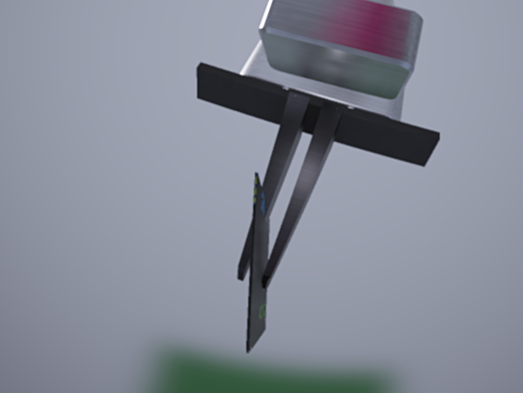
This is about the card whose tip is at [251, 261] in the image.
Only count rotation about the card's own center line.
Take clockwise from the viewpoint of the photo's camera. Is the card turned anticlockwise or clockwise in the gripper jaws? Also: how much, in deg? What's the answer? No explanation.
anticlockwise, 16 degrees
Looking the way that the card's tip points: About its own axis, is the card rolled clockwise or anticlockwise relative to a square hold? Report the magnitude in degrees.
clockwise, 16 degrees
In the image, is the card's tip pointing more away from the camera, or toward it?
toward
